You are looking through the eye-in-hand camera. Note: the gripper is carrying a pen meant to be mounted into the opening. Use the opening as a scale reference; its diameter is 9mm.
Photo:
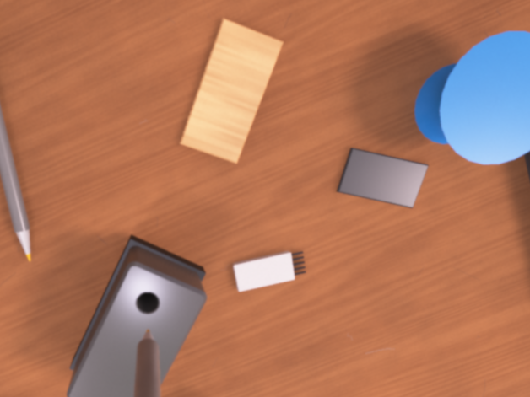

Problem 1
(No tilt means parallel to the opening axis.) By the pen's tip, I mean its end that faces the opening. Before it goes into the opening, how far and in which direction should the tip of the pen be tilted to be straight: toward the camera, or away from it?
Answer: 2° toward the camera

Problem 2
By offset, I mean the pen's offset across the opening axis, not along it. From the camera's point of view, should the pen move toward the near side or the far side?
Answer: Toward the near side.

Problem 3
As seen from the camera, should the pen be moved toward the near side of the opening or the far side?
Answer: near

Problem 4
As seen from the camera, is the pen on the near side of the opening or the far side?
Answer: far
